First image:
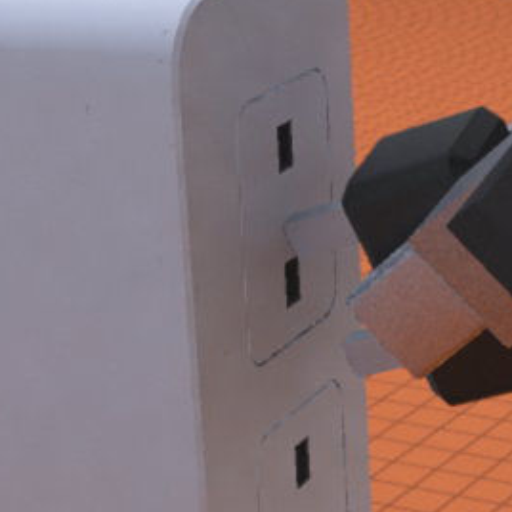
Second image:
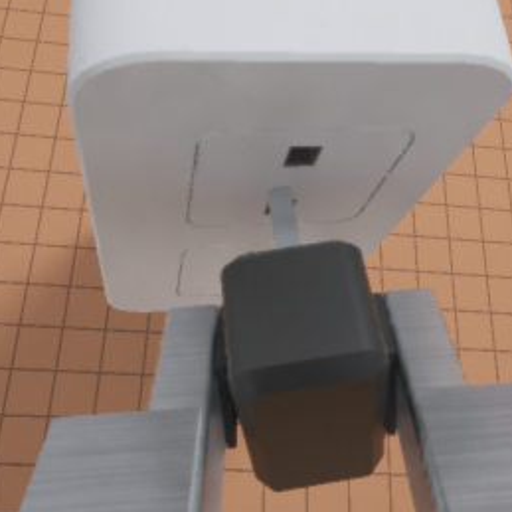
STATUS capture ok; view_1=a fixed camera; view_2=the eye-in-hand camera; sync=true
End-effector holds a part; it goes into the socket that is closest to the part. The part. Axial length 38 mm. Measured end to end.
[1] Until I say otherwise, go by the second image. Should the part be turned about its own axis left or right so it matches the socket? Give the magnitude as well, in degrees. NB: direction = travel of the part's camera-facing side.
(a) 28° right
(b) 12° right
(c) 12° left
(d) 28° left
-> b

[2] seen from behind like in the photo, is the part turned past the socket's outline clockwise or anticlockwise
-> anticlockwise

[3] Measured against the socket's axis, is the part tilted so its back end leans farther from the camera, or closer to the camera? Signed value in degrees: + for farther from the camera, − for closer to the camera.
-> -19

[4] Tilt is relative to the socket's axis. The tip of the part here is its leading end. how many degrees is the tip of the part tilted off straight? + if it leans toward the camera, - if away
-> -19°

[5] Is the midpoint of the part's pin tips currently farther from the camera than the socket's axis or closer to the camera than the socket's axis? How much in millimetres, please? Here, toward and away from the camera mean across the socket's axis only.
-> farther, 13 mm

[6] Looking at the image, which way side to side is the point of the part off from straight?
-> Left

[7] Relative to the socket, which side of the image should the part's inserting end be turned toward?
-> Right
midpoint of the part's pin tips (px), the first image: (322, 297)
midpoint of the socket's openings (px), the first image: (288, 214)
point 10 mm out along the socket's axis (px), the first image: (347, 219)
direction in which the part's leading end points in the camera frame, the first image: [-0.83, 0.26, 0.49]
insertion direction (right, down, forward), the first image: [-0.91, -0.06, 0.42]
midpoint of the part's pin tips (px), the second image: (284, 235)
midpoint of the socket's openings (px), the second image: (290, 183)
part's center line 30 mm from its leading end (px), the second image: (309, 391)
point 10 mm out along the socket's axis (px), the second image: (296, 240)
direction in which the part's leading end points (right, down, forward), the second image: [-0.14, -0.69, 0.71]
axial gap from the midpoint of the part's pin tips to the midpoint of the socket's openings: 5 mm
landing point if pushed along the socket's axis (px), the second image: (281, 211)
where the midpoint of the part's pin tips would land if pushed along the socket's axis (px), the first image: (295, 295)

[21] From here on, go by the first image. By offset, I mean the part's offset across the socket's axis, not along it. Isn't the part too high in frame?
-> No
